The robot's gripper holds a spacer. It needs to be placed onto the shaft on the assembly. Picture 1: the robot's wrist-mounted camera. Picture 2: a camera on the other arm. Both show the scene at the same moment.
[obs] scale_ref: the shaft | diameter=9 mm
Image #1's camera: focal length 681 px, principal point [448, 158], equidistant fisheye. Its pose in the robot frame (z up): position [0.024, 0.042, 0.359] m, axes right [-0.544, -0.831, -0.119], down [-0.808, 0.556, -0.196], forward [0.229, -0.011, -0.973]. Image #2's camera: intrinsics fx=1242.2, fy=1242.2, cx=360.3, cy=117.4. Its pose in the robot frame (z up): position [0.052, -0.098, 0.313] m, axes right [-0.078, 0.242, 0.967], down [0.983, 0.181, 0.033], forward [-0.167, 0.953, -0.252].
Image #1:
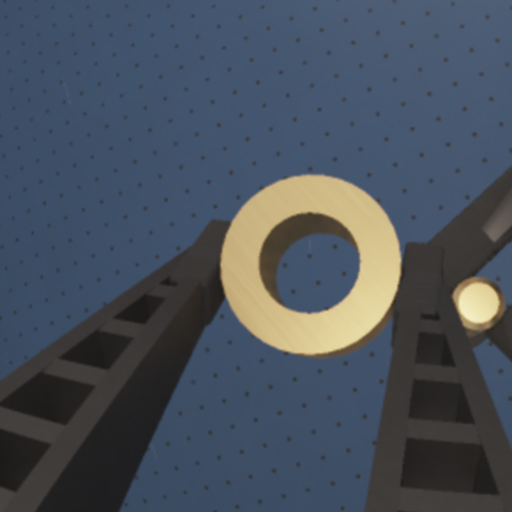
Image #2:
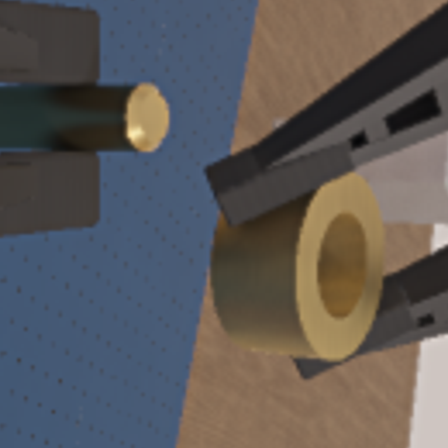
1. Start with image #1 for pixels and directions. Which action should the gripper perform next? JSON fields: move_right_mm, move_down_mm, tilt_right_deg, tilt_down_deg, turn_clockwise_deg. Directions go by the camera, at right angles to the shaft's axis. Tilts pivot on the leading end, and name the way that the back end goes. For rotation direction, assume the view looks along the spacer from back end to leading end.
{"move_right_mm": 25.3, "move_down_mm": 3.0, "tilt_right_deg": -1, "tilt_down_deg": 2, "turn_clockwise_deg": 0}
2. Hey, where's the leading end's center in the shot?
[321, 277]
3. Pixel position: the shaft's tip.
[478, 302]
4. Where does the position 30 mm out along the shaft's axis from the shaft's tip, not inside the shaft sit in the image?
[497, 281]
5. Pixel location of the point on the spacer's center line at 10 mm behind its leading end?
[312, 266]
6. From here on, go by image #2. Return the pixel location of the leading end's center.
[260, 258]
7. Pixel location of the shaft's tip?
[154, 117]
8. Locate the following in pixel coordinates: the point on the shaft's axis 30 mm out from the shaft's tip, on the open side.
[364, 117]
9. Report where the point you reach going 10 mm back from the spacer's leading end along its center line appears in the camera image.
[322, 263]
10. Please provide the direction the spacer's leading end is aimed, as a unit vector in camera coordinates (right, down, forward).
[-0.89, -0.02, 0.46]
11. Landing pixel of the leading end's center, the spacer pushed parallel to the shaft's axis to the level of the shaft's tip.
[219, 256]
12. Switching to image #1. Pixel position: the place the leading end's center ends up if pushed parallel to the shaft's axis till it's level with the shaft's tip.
[327, 282]
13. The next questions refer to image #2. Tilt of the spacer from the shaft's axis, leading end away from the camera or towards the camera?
Away
